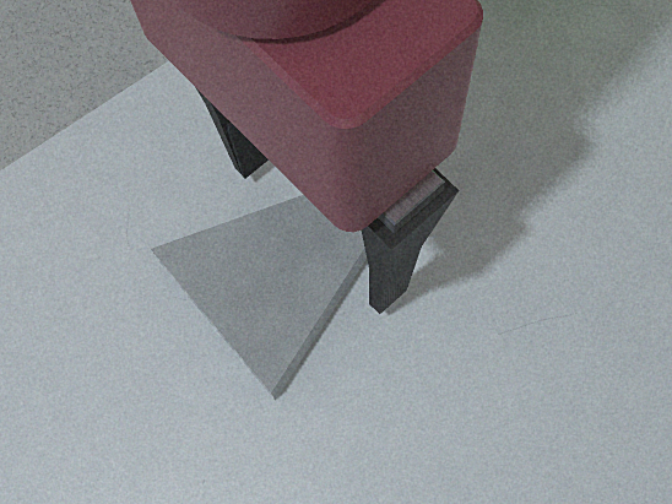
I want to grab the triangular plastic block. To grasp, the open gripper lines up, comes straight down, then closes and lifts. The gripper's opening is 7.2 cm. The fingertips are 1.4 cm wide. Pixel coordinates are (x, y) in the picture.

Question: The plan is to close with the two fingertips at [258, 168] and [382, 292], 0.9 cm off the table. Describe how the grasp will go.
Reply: It's held firmly, and lifts cleanly.
